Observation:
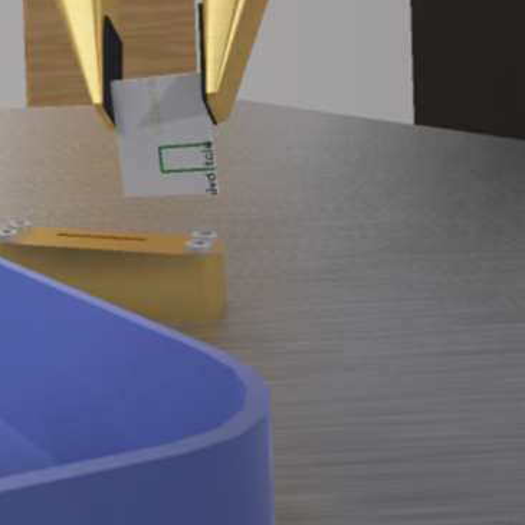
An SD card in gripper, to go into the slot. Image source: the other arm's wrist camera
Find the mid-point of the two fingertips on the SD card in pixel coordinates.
[160, 116]
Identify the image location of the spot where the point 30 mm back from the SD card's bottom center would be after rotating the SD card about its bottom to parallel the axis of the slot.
[166, 83]
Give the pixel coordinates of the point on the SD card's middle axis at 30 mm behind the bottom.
[157, 84]
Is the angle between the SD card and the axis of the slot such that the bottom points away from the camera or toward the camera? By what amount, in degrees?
toward, 2°
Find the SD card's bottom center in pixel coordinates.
[170, 195]
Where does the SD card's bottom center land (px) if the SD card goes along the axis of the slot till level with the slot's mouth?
[172, 244]
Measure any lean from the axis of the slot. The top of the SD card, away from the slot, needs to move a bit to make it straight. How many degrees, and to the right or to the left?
5° to the right
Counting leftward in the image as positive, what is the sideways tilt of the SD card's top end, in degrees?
5°
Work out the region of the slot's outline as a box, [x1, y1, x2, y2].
[55, 233, 147, 240]
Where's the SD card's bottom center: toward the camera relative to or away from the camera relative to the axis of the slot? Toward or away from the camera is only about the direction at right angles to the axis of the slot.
toward
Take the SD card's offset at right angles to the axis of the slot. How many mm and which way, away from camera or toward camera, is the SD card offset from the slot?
7.3 mm toward the camera.
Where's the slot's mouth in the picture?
[100, 237]
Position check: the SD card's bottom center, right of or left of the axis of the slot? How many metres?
right, 0.0187 m
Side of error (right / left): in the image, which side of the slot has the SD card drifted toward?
Right
